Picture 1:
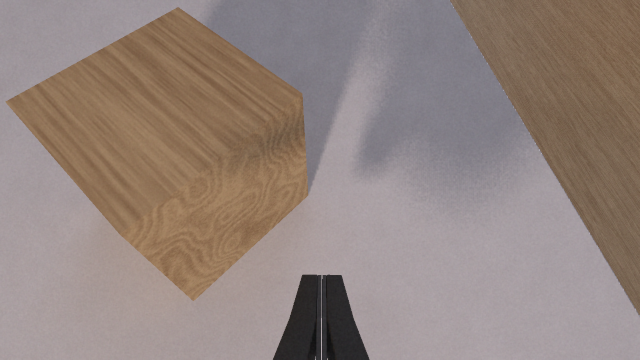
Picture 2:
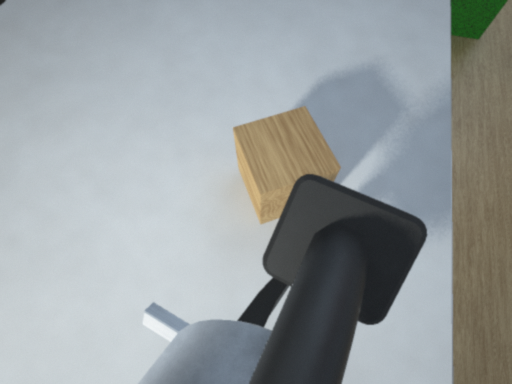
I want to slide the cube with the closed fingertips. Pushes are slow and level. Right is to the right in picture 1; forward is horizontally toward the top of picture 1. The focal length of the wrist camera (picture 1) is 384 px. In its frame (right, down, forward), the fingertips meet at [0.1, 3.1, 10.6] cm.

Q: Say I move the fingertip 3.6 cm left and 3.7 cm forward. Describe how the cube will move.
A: It slides along with almost no turn.

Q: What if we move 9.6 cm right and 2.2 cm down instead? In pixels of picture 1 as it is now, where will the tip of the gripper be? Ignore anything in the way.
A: [614, 309]
